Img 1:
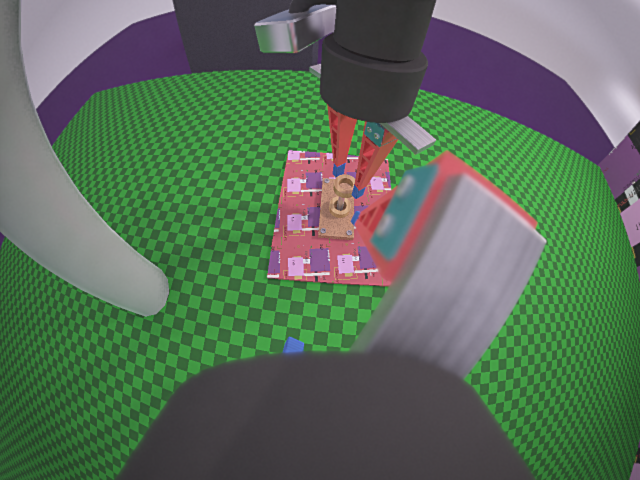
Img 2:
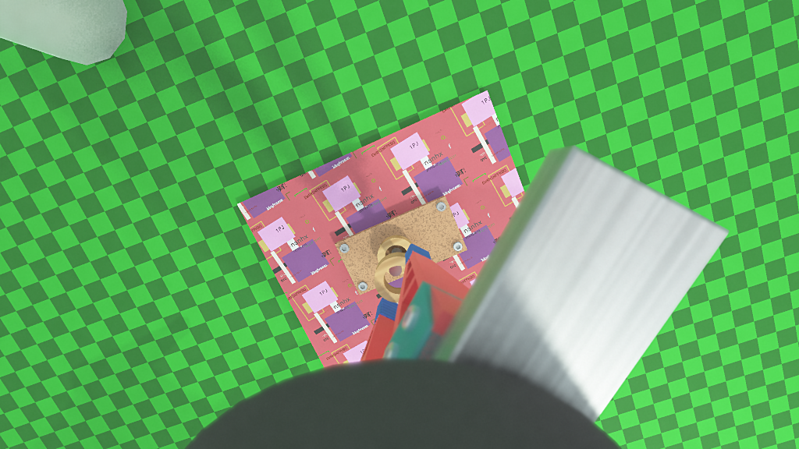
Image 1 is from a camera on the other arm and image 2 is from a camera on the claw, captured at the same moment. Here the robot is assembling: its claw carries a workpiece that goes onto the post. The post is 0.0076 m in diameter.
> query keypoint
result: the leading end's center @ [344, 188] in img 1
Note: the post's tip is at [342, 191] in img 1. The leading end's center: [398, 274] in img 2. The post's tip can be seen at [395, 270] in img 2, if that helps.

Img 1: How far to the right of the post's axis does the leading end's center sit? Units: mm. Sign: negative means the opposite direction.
+1.5
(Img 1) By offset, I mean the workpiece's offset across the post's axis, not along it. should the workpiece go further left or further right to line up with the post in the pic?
further left
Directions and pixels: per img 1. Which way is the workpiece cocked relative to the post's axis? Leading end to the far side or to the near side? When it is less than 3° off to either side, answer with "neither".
neither
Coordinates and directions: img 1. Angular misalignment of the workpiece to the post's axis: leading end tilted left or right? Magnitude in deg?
0.1° right
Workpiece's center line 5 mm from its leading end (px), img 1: [345, 185]
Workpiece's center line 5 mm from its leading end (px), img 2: [398, 277]
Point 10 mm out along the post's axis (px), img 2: [394, 276]
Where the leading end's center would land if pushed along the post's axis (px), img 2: [398, 271]
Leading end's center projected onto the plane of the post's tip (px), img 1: [344, 190]
